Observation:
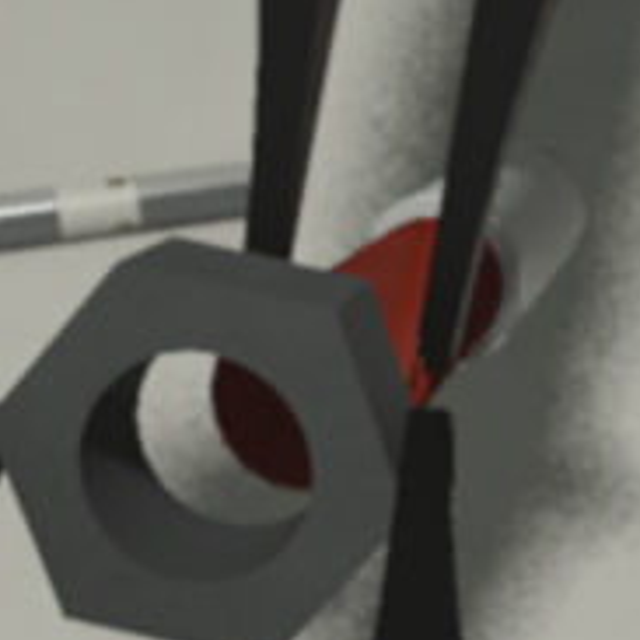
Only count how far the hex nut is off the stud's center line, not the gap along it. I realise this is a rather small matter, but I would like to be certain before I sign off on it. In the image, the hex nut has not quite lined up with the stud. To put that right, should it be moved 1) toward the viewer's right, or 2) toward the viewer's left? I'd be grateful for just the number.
1

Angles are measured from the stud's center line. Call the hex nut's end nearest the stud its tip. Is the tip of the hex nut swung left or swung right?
It's swung left.

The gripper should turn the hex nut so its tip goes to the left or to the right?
So the tip goes to the right.

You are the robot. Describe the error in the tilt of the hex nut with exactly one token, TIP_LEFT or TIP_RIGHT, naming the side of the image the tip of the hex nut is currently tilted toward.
TIP_LEFT
